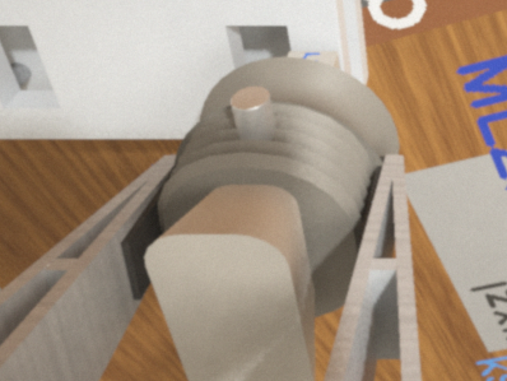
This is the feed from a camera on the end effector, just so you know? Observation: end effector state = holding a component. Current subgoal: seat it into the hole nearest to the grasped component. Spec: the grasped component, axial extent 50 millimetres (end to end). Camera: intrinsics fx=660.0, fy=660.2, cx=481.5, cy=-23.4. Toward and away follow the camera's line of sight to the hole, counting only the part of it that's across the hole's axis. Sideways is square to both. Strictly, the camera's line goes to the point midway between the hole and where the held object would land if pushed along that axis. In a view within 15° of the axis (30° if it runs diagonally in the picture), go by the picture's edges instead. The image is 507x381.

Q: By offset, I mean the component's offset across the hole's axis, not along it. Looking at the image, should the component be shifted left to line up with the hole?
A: Yes

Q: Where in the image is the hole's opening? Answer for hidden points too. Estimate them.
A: (264, 68)

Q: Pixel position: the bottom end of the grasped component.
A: (320, 85)

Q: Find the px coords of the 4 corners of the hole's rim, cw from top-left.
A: (224, 25), (287, 25), (301, 108), (243, 108)

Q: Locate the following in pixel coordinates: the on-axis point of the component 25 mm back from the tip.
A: (286, 183)

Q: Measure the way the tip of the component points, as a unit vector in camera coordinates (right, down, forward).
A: [0.00, -0.49, 0.87]

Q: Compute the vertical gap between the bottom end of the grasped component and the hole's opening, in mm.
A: 0.8

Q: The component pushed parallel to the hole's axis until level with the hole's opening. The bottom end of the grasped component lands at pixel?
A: (320, 83)
